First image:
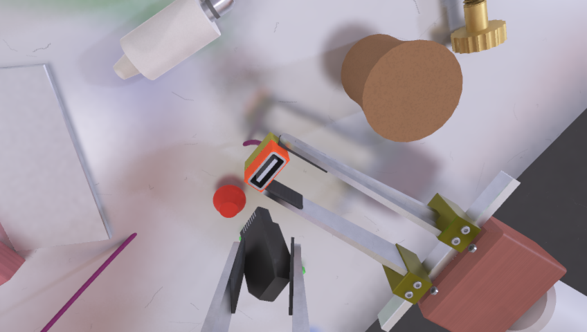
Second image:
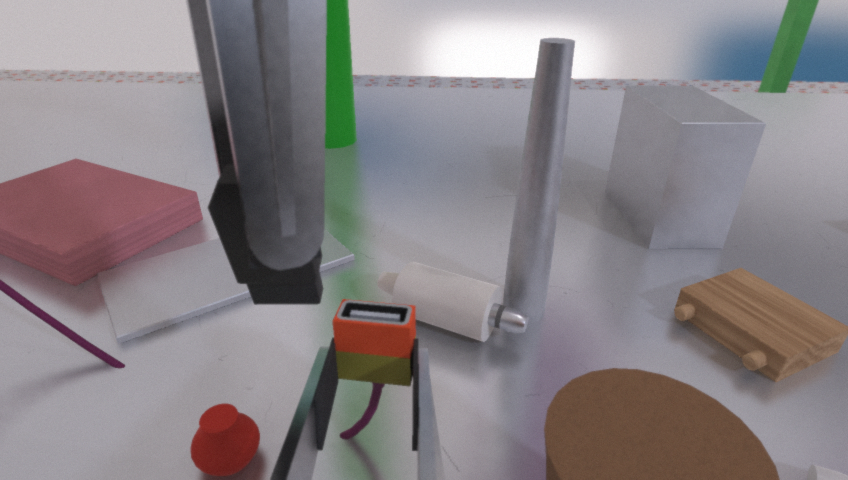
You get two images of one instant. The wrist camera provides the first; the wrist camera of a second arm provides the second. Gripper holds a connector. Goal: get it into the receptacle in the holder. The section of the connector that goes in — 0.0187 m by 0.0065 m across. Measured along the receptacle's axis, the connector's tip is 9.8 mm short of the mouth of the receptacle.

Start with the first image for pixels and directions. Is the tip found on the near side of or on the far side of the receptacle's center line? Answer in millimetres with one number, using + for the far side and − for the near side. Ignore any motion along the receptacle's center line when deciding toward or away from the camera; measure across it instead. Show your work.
The first image: tip at [253, 221], receptacle at [266, 171]
The second image: tip at [289, 296], receptacle at [374, 312]
Let g be the gap along the axis, d the offset away from the first image's camera, and s the offset to the right in the first image
s ≈ -7.8 mm
In the first image it looks 24.2 mm out along the axis: 0.45 g + 0.89 d + 0.04 s = 24.2
In the second image it looks 6.1 mm out along the axis: 0.79 g - 0.26 d - 0.55 s = 6.1
Solving: g = 9.7 mm, d = 22.6 mm
Answer: 22.6

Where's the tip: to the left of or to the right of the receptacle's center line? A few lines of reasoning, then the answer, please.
Tip at [253, 221], receptacle at [266, 171]
Gap along the axis ≈ 9.8 mm
Pushed straight in, it lands at [253, 210]
Its miss has a component of 15.3 px left
Scale that way ≈ 1.96 px/mm
Offset = 15.3 / 1.96 = 7.8 mm
Answer: Left

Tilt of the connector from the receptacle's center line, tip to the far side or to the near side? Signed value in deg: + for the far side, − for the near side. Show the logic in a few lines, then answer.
If it were straight, the connector would be seen about 34° from end-on
It's seen about 43° from end-on
Its tail end leans 43 - 34 = 9° to the far side, so its tip points to the near side
Answer: -9

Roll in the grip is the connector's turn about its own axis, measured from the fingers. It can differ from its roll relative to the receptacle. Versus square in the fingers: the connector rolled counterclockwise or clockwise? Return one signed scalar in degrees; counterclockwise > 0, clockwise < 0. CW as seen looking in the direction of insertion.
-33

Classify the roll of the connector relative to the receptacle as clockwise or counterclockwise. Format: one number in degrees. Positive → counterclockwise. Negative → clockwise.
8

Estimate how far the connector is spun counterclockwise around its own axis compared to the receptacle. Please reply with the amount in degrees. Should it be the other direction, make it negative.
8

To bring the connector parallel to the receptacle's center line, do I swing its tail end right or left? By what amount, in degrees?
10 degrees left

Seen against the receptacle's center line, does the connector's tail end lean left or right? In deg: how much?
10 degrees right
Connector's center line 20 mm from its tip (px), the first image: [262, 250]
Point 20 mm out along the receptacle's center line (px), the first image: [268, 191]
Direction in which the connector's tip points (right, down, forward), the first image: [-0.29, -0.54, 0.79]
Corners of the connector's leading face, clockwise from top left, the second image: [259, 287], [323, 287], [320, 304], [253, 305]
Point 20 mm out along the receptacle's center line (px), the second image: [371, 255]
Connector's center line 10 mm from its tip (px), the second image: [281, 271]
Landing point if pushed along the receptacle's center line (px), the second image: [293, 323]
